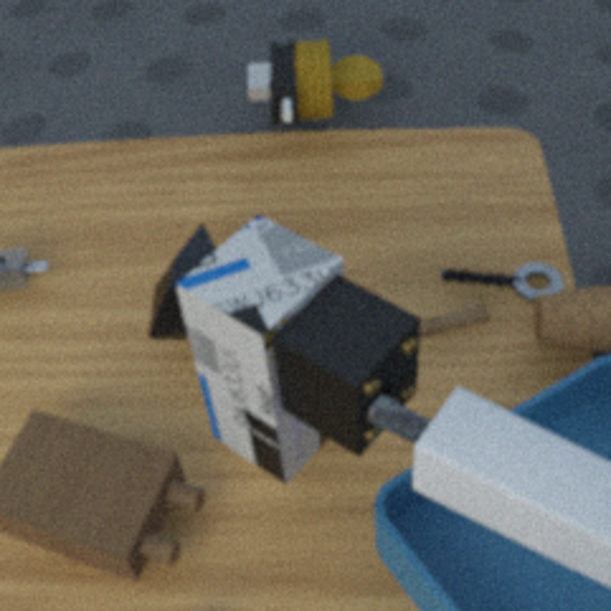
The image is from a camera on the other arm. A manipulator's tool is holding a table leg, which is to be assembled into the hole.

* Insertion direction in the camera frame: [-0.83, -0.45, 0.34]
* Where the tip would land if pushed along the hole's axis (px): x=373, y=406
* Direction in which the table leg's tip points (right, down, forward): [-0.86, -0.41, 0.31]

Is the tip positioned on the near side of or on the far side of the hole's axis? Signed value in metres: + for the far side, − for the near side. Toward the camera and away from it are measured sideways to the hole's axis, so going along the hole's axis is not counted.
-0.0018
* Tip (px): x=376, y=408

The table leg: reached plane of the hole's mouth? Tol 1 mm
Yes
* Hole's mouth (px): x=381, y=397
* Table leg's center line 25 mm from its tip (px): x=460, y=451
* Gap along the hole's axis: 0.0009 m

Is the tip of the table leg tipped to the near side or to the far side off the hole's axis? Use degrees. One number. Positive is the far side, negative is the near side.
-1.8
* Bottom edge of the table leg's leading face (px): x=369, y=421
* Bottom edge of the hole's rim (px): x=372, y=413

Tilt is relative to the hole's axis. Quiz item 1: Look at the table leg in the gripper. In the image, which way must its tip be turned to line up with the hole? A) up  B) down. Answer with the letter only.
A
